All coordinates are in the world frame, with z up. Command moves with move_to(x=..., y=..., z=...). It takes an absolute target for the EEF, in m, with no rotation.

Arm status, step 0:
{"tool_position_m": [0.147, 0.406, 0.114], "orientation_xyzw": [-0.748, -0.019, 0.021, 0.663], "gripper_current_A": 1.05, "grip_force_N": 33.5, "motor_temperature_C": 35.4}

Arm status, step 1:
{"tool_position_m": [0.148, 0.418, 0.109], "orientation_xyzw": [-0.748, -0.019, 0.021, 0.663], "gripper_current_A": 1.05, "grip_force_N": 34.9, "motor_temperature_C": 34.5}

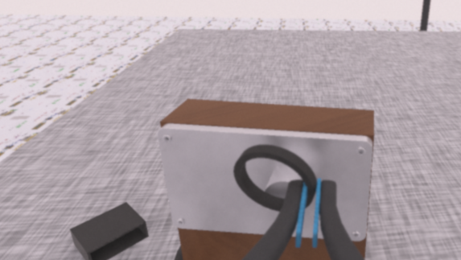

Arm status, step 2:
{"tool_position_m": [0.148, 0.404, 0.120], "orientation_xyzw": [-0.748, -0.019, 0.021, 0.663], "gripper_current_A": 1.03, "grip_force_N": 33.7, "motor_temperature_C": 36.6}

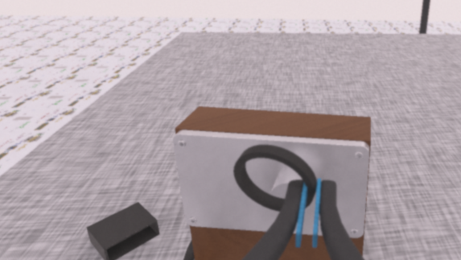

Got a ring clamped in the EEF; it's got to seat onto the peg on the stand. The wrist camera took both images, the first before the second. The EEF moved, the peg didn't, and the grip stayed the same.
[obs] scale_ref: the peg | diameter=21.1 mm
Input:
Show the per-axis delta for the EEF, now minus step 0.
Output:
[0.001, -0.002, 0.006]
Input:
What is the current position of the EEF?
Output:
[0.148, 0.404, 0.120]
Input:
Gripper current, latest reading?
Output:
1.03 A
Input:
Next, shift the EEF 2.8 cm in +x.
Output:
move_to(x=0.176, y=0.404, z=0.120)
